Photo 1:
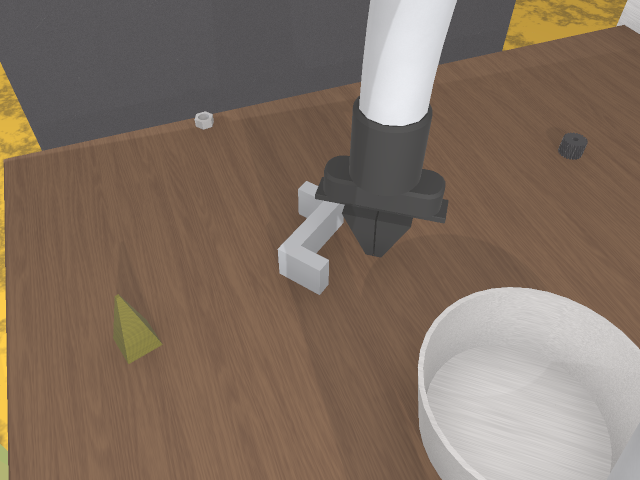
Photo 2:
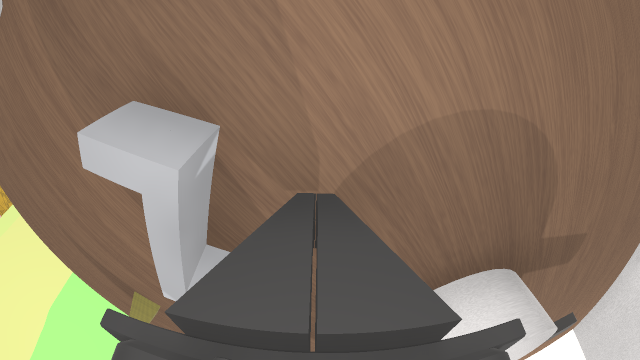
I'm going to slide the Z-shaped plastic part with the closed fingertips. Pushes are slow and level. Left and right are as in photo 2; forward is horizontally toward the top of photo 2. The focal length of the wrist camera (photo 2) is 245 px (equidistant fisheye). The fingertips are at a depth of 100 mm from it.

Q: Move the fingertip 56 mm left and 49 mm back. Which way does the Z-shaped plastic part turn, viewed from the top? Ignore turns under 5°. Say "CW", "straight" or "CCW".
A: CW

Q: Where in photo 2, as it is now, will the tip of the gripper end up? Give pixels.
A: (219, 270)
